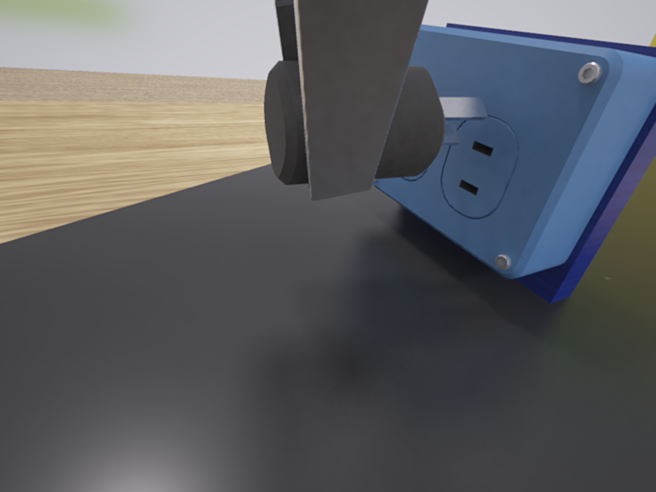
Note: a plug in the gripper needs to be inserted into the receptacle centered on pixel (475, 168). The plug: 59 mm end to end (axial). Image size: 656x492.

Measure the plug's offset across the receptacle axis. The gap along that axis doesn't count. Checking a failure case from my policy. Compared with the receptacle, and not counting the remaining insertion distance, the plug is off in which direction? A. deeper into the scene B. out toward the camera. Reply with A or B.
B
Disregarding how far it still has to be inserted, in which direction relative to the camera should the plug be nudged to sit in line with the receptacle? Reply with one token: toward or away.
away
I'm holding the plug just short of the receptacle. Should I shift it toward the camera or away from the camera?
I should shift it away from the camera.
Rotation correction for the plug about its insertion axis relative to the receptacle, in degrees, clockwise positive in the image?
-39.9
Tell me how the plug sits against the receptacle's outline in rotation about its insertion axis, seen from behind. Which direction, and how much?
Clockwise, 39.9 degrees
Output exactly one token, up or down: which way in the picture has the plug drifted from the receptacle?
up
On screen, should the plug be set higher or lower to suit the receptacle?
lower
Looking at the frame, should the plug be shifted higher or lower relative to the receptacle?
Lower
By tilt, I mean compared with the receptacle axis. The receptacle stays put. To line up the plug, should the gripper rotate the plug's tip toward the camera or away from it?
Rotate the tip 10.3° away from the camera.
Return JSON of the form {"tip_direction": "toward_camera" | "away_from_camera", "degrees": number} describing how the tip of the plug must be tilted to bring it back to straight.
{"tip_direction": "away_from_camera", "degrees": 10.3}
